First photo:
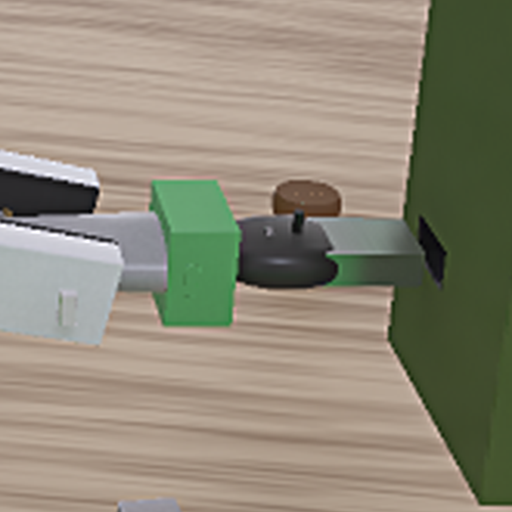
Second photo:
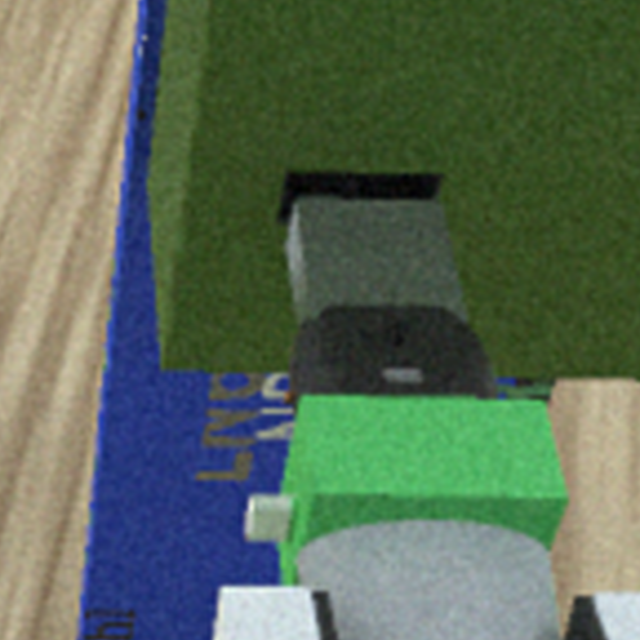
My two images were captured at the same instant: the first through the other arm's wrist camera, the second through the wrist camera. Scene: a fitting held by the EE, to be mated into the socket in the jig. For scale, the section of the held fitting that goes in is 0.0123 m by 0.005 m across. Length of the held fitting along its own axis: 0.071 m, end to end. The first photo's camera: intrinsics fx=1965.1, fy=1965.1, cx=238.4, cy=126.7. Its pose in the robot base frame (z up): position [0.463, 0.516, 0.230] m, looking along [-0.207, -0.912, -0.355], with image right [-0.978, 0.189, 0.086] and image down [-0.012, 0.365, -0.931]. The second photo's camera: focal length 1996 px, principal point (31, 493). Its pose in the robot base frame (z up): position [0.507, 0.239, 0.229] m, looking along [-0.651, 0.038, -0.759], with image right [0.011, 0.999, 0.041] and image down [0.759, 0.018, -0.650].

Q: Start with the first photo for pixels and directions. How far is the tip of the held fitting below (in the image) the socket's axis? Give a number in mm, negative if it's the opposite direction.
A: 0
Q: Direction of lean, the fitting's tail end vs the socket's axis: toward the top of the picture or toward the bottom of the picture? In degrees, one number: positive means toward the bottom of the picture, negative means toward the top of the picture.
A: 0
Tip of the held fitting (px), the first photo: (412, 251)
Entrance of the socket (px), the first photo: (430, 251)
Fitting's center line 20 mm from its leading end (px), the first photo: (274, 252)
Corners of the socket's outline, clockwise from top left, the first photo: (420, 216), (445, 253), (440, 288), (416, 250)
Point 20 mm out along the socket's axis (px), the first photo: (293, 252)
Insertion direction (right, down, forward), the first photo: [0.98, 0.01, 0.21]
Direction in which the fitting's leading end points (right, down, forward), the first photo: [0.98, 0.01, 0.21]
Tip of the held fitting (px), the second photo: (362, 220)
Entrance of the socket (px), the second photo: (359, 199)
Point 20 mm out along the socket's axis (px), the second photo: (388, 368)
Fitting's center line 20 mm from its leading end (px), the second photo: (393, 393)
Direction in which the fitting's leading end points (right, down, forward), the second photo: [-0.01, -0.76, 0.65]
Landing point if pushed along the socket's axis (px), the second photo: (359, 199)
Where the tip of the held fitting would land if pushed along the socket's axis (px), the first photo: (430, 251)
